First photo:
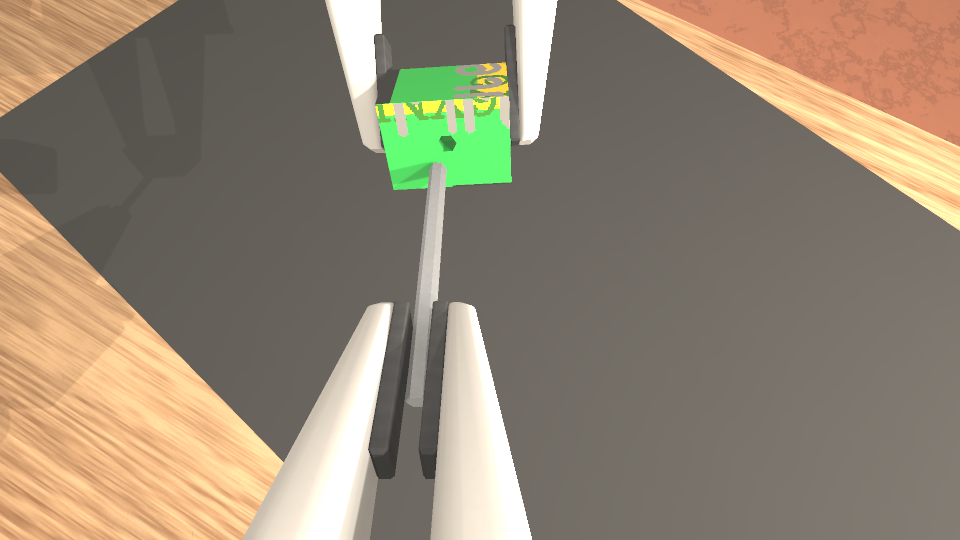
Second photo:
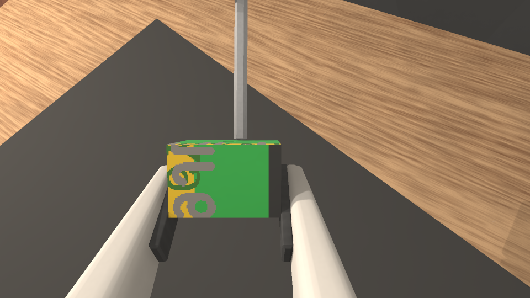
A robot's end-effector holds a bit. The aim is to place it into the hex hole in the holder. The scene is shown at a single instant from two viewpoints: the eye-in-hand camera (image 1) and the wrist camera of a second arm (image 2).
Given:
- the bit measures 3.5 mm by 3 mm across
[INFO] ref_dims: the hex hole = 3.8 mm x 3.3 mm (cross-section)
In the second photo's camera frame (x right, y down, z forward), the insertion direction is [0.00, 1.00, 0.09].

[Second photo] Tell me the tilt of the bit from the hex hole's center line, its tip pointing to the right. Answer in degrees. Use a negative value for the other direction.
-1
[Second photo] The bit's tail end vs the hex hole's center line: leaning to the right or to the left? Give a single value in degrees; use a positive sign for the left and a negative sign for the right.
-1
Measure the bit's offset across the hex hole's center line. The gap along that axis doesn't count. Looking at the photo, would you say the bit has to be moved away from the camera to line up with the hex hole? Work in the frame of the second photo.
No
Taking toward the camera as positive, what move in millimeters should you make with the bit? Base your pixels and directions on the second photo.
4.8 mm
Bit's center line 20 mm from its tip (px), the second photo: (240, 63)
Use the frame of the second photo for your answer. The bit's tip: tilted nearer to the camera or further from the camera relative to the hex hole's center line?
Nearer
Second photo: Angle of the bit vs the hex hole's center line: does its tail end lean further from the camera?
Yes
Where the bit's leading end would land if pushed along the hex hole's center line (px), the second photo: (240, 140)
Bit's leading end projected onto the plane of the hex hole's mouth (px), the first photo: (438, 167)
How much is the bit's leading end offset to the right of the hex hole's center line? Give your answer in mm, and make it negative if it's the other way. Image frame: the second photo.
2.9
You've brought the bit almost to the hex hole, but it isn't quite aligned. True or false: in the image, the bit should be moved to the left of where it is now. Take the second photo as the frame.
True
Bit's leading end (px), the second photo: (240, 139)
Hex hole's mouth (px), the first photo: (446, 143)
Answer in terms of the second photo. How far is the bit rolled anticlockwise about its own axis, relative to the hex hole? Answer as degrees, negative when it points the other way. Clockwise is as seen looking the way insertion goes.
-1
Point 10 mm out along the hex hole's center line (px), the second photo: (228, 100)
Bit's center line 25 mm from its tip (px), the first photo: (430, 261)
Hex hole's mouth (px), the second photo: (229, 141)
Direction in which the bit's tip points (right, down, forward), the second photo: [0.00, 1.00, -0.02]
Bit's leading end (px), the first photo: (438, 168)
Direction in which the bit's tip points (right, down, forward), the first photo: [0.00, -0.76, 0.65]
